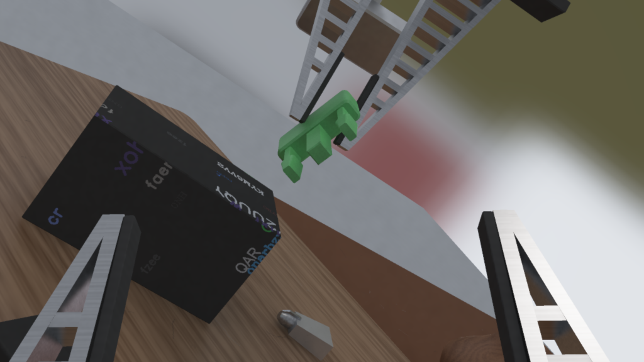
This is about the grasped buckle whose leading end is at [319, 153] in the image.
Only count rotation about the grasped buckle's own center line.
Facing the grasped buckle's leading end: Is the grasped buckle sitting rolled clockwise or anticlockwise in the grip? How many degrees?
19° clockwise
